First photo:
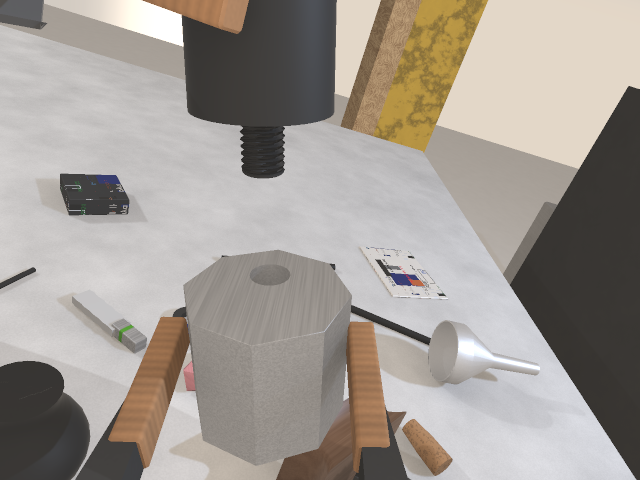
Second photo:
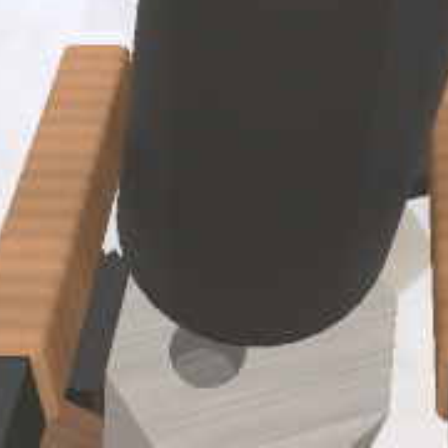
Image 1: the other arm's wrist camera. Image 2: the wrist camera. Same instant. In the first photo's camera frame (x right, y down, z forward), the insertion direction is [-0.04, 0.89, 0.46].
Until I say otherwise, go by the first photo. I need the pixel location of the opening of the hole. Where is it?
[270, 274]
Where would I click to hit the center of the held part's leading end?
[263, 171]
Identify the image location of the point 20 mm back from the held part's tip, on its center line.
[261, 80]
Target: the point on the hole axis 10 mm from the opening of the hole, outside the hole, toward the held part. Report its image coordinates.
[269, 240]
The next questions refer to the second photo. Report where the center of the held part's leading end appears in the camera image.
[246, 261]
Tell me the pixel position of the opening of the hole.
[208, 348]
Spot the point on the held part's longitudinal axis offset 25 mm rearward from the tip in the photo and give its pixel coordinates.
[268, 159]
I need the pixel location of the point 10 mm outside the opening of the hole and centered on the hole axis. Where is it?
[213, 320]
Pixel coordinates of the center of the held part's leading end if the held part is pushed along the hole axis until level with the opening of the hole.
[225, 351]
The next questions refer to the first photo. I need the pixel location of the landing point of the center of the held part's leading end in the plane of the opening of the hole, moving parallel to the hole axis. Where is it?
[265, 278]
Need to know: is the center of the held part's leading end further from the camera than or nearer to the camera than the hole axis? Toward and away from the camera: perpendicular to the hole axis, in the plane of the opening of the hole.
nearer
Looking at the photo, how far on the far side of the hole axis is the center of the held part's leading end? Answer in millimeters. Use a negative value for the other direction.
-2.1
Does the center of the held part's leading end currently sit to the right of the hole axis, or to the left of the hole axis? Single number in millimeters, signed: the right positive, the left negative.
-1.2
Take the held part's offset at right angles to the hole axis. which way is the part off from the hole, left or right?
left
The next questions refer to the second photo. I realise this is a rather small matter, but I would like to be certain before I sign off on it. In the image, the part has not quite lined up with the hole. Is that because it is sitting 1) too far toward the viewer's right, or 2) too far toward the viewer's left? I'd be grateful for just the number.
1
